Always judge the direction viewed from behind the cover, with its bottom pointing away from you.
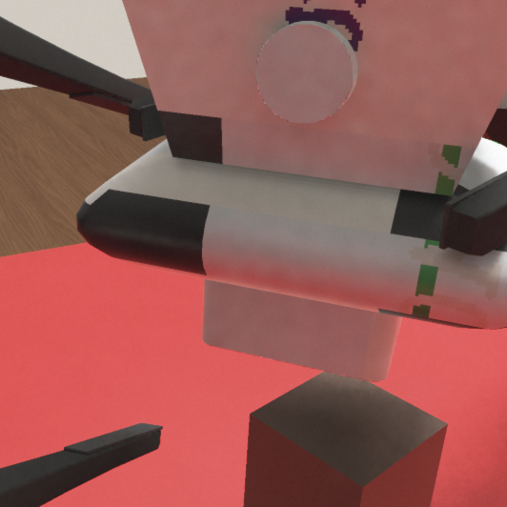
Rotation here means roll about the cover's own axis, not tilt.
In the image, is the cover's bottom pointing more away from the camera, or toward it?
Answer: away
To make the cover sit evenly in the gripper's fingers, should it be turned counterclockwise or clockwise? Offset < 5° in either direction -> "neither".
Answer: clockwise
